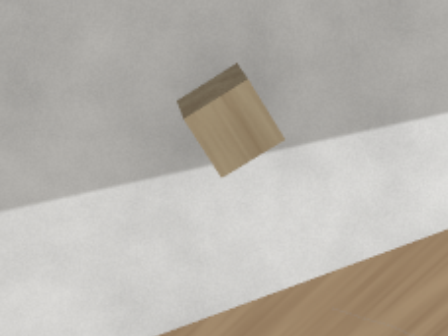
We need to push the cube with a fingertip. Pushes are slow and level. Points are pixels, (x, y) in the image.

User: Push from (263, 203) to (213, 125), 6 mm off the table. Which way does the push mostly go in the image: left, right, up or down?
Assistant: up

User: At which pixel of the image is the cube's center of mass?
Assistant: (229, 119)

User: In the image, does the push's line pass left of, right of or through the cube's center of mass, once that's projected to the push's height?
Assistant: Left of it

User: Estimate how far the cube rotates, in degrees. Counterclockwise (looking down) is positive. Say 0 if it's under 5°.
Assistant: -31
